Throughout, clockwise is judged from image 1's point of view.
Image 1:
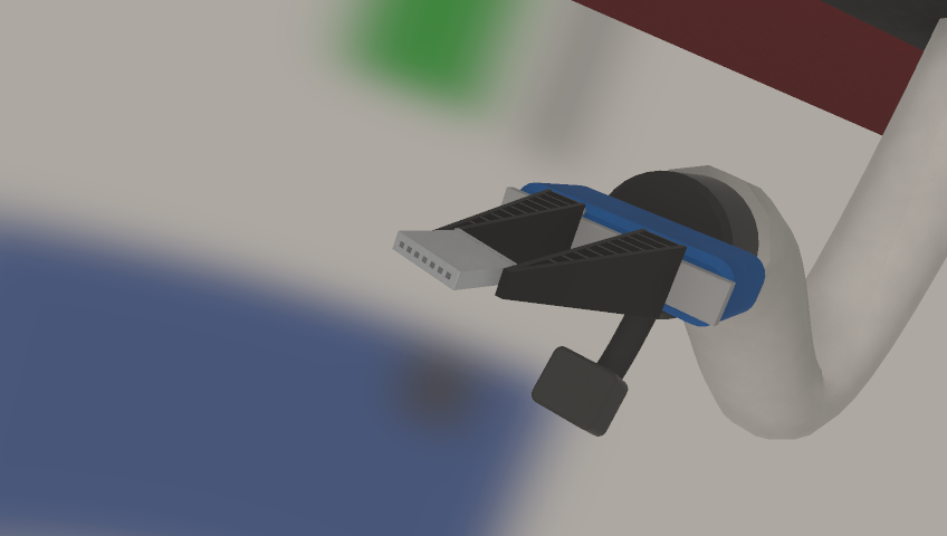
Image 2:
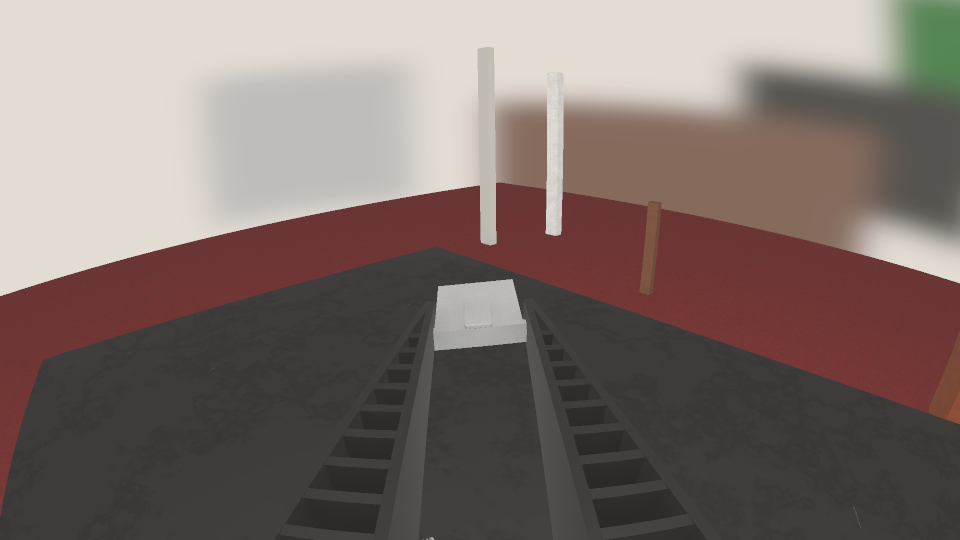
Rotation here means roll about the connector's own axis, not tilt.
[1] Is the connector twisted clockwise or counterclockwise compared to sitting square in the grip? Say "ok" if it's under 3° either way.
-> clockwise

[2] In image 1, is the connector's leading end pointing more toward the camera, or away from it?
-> toward

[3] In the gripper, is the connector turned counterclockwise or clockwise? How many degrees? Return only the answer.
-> clockwise, 4°
